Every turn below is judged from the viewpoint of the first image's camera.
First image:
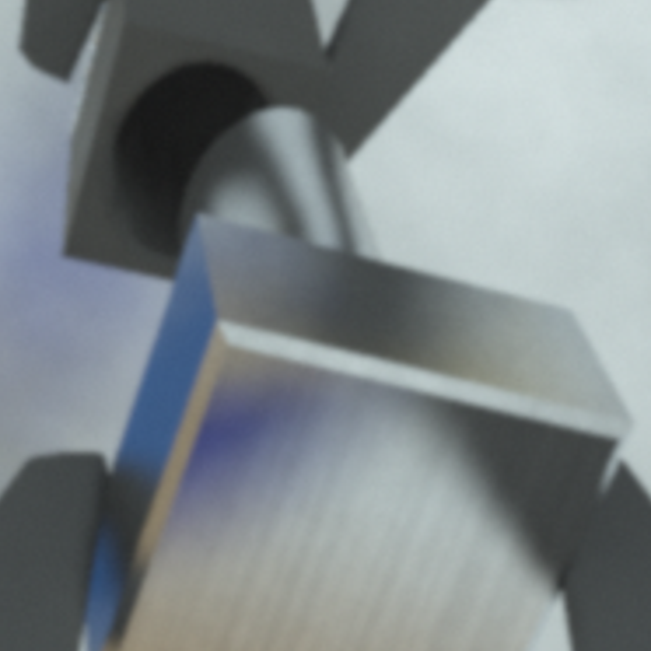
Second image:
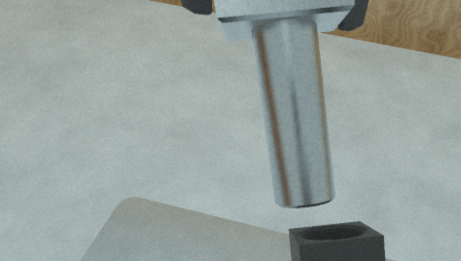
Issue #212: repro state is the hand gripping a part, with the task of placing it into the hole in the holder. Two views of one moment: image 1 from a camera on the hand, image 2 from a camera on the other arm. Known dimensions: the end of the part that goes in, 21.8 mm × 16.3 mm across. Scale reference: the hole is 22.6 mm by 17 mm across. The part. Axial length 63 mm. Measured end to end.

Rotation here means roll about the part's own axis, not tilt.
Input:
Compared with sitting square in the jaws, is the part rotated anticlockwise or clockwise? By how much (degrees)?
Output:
19 degrees clockwise
